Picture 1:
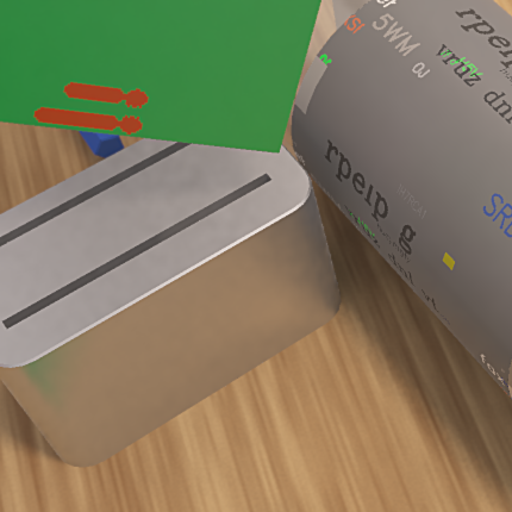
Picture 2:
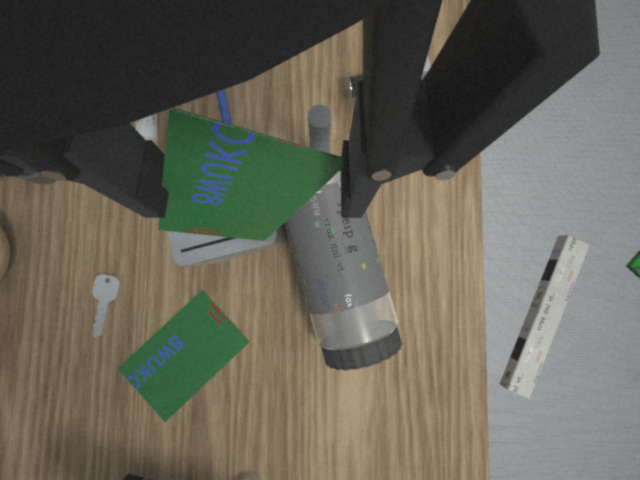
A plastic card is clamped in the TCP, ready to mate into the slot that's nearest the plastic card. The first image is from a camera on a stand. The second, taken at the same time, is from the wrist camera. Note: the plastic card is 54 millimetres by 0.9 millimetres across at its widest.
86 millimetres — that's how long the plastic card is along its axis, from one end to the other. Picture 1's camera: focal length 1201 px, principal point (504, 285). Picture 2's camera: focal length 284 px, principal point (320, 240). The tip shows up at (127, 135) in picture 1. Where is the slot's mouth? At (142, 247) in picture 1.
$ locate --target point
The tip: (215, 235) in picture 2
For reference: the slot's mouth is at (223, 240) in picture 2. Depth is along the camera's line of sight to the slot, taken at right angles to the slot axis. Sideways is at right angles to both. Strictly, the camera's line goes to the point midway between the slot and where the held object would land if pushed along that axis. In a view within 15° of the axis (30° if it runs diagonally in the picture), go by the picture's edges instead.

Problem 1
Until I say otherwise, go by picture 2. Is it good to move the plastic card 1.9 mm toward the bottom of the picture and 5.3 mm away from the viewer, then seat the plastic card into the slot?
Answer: Not yet. Tilt the plastic card's tail end 21° toward the bottom of the picture and 28° away from the viewer, pivoting on its tip. Twist it 15° anticlockwise, as seen from its tail end. Then make that move, and slide it straight in.
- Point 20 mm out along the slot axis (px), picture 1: (109, 179)
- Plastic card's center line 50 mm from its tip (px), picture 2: (240, 193)
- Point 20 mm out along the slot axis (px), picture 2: (211, 238)
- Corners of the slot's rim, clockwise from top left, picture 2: (180, 249), (264, 227), (265, 230), (181, 252)
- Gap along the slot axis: 27.8 mm
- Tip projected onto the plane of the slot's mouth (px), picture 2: (231, 238)
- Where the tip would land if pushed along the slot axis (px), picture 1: (170, 234)

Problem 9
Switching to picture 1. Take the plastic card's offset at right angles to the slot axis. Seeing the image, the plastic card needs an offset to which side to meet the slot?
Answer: The left

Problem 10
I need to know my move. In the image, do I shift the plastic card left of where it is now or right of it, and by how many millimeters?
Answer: Left of it, 5.7 mm
